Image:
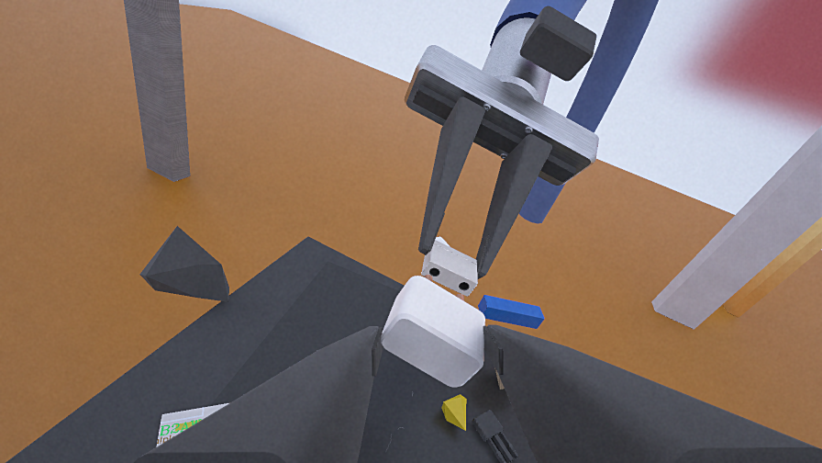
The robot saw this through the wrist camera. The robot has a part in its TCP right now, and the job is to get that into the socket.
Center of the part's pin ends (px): [444, 287]
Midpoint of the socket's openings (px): [449, 279]
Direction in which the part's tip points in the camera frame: [0.21, -0.44, 0.87]
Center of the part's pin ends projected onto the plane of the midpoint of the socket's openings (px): [446, 266]
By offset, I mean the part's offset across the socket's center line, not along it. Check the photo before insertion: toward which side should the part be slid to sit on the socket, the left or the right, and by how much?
The right, 2.4 mm
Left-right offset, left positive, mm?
2.4 mm
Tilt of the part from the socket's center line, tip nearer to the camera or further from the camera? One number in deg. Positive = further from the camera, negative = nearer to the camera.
3.1
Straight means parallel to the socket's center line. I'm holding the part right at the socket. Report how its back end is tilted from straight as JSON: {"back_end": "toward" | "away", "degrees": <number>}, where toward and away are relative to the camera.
{"back_end": "toward", "degrees": 3.1}
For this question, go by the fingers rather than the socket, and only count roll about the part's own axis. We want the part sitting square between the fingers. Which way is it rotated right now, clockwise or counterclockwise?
Right now it's rotated clockwise, by 30.2°.
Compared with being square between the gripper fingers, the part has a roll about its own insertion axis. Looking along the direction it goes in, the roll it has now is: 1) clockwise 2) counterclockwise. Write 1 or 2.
1
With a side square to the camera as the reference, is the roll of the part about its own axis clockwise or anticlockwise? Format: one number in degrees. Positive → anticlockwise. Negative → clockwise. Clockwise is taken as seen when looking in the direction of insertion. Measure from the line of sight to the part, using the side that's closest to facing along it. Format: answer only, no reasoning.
-22.0
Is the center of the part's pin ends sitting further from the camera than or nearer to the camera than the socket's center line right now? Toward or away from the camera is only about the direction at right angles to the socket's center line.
Nearer
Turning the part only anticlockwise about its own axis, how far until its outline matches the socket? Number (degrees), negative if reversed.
3.2
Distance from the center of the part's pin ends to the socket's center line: 9.3 mm
